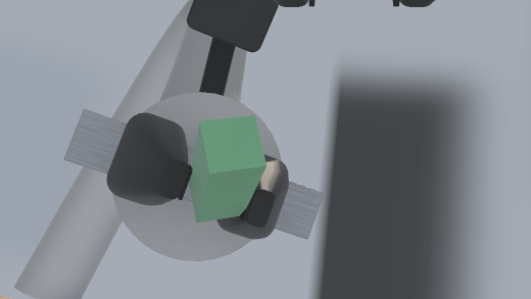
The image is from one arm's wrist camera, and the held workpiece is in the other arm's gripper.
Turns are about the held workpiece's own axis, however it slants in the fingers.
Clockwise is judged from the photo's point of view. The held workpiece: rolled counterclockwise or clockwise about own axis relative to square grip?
Counterclockwise
